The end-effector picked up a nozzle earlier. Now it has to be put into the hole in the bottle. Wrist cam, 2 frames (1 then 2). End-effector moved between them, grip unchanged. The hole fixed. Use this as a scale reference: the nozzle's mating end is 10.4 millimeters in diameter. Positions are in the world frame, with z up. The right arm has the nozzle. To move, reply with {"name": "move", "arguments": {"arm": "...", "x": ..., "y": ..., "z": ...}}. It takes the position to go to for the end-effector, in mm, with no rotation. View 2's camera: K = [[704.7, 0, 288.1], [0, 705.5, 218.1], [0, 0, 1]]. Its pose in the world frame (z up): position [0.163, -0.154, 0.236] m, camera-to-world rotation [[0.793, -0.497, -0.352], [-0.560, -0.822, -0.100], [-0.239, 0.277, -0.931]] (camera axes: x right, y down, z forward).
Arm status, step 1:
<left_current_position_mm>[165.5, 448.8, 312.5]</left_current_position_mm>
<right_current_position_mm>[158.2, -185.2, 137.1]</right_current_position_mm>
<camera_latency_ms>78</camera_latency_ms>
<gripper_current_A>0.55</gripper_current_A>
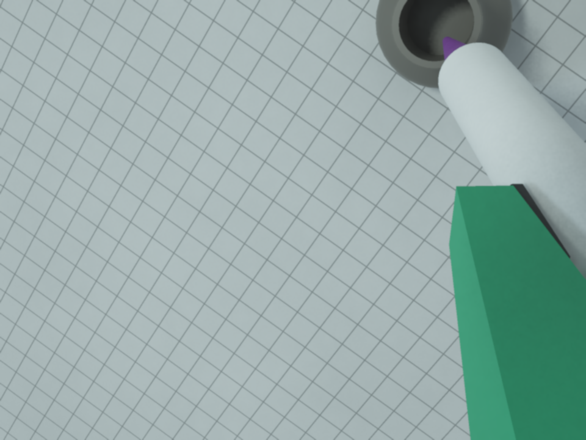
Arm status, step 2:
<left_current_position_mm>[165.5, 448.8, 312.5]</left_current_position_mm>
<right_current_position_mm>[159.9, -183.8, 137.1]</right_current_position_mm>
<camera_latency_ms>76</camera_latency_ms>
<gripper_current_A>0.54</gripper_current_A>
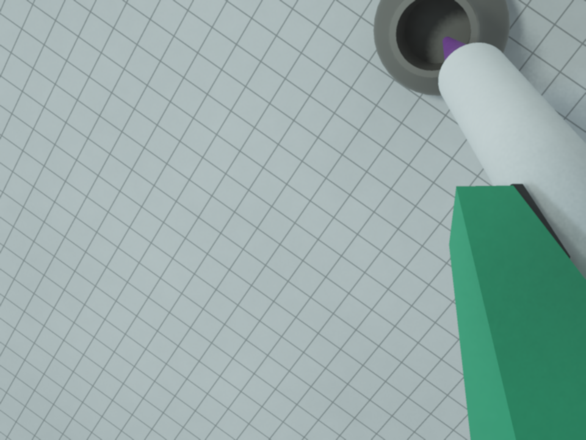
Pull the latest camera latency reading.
76 ms
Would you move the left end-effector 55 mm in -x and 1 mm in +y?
{"name": "move", "arguments": {"arm": "left", "x": 110.5, "y": 449.8, "z": 312.5}}
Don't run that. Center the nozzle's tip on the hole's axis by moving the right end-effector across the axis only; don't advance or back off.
{"name": "move", "arguments": {"arm": "right", "x": 158.1, "y": -180.4, "z": 137.1}}
